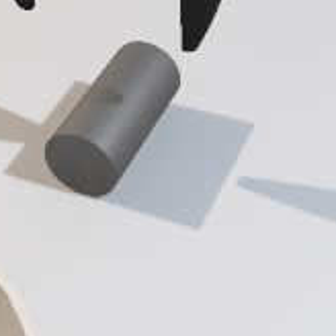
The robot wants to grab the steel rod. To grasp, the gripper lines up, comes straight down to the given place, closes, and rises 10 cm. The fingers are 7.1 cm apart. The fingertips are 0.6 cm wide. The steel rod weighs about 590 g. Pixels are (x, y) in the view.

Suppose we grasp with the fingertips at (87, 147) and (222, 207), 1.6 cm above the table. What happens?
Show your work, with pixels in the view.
Way in: a finger hits the steel rod at (85, 114).
Answer: A finger hits the steel rod on the way in.
